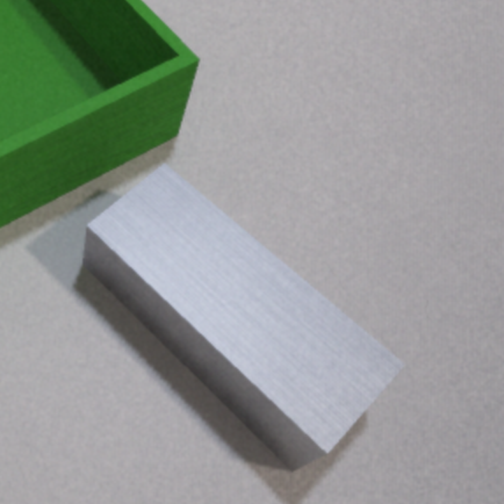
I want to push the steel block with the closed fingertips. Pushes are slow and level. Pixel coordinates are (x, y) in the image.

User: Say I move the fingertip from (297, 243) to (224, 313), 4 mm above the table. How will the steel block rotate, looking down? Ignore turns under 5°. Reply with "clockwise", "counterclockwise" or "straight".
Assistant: straight
